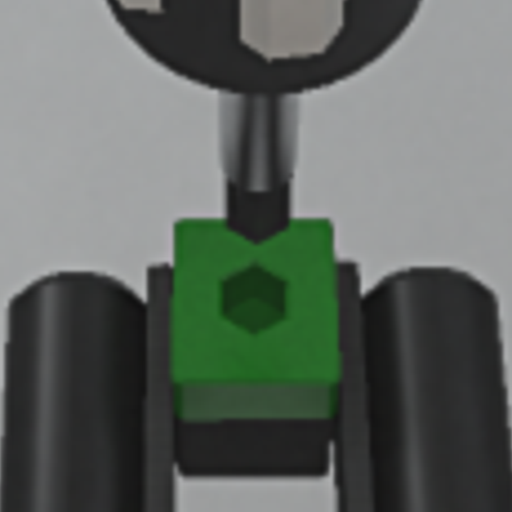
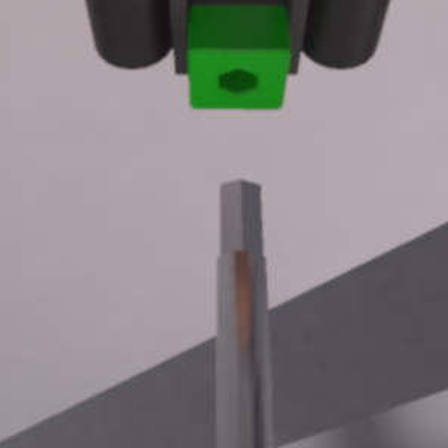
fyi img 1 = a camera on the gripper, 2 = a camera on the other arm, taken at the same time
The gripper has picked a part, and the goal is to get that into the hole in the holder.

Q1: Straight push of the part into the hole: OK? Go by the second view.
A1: Yes. It's lined up and straight, so push it straight in.
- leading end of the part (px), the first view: (256, 212)
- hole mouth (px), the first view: (254, 297)
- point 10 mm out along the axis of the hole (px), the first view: (255, 248)
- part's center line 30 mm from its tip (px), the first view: (261, 26)
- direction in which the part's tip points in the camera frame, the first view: [0.01, 0.63, 0.77]
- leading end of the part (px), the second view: (240, 187)
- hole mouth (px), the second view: (237, 82)
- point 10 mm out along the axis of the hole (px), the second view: (239, 141)
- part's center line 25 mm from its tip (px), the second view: (244, 389)
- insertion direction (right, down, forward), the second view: [0.00, -0.79, 0.62]
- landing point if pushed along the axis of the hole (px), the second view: (237, 82)
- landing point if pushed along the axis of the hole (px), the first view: (254, 297)
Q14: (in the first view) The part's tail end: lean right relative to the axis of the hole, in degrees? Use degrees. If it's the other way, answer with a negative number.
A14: 0
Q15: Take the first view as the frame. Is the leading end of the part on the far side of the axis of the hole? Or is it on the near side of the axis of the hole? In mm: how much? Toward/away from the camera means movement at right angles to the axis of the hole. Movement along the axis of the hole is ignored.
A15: near side, 0.1 mm
